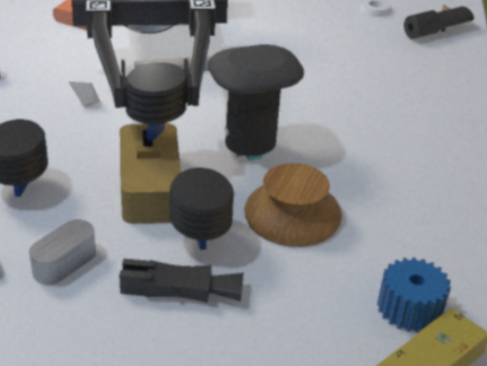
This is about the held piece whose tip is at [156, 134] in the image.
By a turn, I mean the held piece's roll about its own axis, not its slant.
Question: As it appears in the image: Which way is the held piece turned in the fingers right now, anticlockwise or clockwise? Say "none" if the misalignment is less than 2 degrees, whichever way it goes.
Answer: clockwise
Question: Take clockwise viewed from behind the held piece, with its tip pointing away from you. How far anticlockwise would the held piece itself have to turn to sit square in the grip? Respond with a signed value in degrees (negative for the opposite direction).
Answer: +30
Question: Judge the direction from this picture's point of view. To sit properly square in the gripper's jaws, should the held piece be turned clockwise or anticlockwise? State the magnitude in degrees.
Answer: 30 degrees anticlockwise
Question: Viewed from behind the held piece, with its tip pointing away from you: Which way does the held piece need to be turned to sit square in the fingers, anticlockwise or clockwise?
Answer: anticlockwise
